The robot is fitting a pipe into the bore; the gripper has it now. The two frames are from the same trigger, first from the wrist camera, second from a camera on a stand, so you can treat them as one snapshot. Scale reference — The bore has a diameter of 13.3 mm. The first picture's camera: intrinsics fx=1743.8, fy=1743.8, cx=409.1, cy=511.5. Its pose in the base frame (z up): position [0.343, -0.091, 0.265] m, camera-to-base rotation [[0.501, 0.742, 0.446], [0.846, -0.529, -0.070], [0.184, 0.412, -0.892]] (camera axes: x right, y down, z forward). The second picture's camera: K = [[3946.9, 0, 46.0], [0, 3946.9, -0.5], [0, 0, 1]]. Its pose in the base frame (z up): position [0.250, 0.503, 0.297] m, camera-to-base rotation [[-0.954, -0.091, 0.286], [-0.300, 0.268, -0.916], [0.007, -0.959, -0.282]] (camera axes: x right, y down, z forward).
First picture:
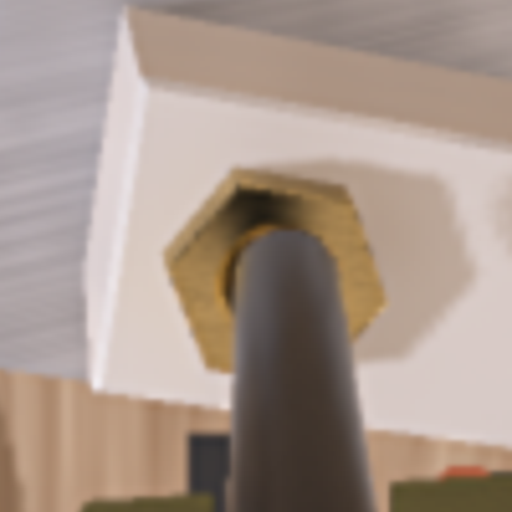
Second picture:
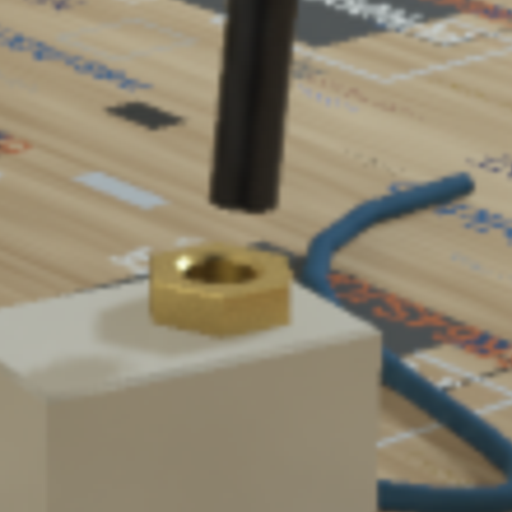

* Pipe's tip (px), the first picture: (287, 281)
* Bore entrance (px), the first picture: (279, 287)
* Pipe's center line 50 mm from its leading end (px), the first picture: (299, 456)
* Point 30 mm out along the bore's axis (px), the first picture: (313, 373)
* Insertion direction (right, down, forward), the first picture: [-0.18, -0.41, 0.89]
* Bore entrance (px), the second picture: (220, 268)
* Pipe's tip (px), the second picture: (243, 203)
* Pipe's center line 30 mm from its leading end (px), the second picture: (259, 29)
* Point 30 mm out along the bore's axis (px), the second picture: (223, 99)
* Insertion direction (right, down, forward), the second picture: [-0.01, 0.96, 0.28]
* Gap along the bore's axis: 13 mm
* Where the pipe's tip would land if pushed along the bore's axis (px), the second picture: (241, 275)
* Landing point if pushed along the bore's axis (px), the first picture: (274, 249)
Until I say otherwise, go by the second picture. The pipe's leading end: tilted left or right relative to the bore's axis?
Left
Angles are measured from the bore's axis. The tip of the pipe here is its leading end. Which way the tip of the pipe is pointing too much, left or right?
It points too much to the left.
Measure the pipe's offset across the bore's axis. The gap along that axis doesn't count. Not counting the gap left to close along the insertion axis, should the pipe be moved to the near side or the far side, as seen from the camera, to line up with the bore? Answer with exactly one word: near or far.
far
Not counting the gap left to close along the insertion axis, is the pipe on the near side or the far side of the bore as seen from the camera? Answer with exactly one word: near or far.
near
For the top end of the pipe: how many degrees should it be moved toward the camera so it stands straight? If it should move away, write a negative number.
+4°
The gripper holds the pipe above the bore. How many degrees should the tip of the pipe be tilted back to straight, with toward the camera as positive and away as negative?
-4°
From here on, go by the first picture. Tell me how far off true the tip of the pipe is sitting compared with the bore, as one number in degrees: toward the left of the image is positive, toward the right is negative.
-6°
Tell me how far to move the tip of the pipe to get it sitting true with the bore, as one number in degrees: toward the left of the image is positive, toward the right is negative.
6°
